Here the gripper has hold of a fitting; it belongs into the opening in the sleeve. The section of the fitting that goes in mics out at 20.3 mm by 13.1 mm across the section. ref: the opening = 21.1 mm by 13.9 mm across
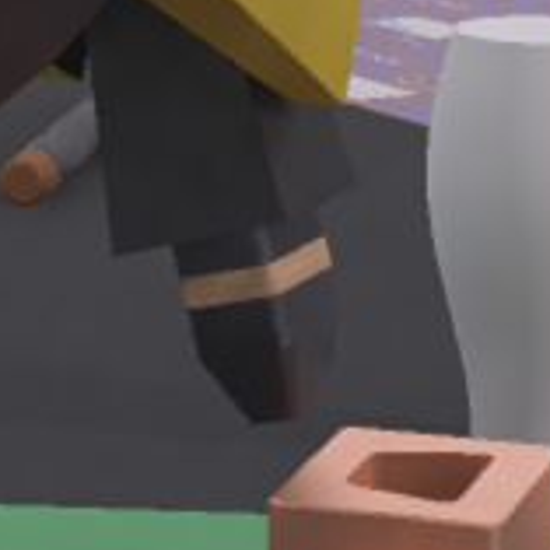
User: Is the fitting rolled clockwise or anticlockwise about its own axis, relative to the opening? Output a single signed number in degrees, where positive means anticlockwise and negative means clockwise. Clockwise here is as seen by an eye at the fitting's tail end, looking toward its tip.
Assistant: -3
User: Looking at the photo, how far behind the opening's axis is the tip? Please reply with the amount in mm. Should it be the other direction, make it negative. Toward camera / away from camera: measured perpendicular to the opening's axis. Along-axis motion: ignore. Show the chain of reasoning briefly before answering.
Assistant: Tip at (285, 414), opening at (416, 472)
Gap along the axis ≈ 4.1 mm
Pushed straight in, it lands at (284, 449)
Its miss has a component of 19.4 px away from the viewer
Scale that way ≈ 2.4 px/mm
Offset = 19.4 / 2.4 = 8.1 mm
=> 8.1
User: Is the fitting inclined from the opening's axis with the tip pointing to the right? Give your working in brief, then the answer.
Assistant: Tip at (285, 414)
30 mm back along its center line: (223, 158)
If it were straight, that would be at (289, 155)
The difference has a component of 67.4 px to the left
At about 8.8 px/mm, that's 67.4 / 8.8 = 7.7 mm
Its tail end leans asin(7.7 / 30) = 15° that way, so its tip points to the right
=> yes
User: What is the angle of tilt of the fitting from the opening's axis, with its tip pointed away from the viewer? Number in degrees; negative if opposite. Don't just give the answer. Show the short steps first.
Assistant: If it were straight, the fitting would be seen about 75° from end-on
It's seen about 82° from end-on
Its tail end leans 82 - 75 = 7° away from the viewer, so its tip points toward the viewer
=> -7
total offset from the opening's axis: 17.0 mm
